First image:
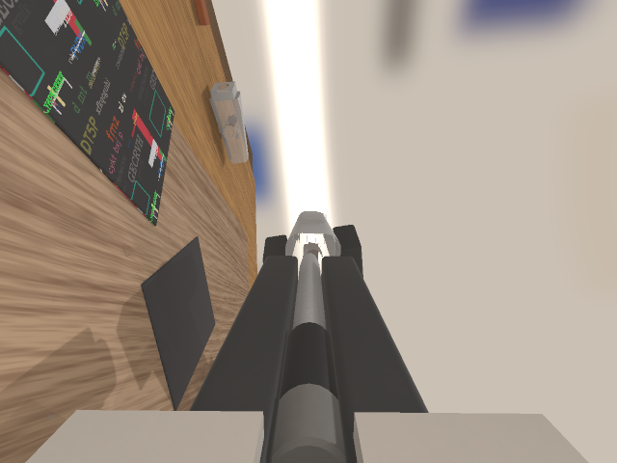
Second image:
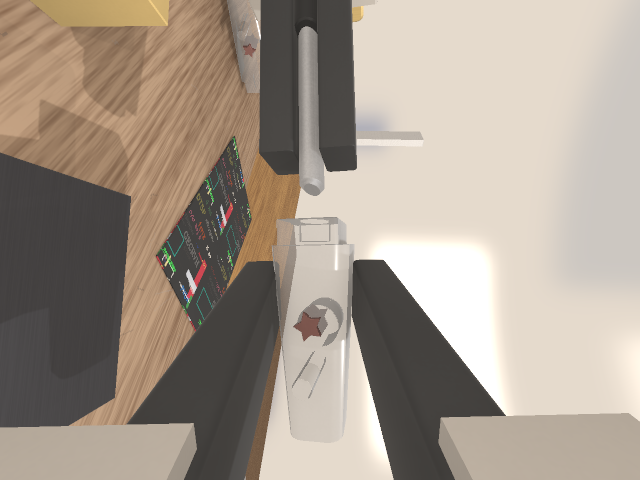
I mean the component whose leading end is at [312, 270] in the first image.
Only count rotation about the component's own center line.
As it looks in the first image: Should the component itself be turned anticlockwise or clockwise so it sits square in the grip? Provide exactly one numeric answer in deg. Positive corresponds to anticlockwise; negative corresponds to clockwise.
11

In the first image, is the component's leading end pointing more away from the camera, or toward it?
Toward

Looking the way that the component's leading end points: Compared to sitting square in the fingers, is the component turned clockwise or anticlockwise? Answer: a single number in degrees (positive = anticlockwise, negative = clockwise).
11

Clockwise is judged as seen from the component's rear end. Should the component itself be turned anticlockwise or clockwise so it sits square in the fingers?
Clockwise

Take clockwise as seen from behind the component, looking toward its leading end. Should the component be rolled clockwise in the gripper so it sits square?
Yes
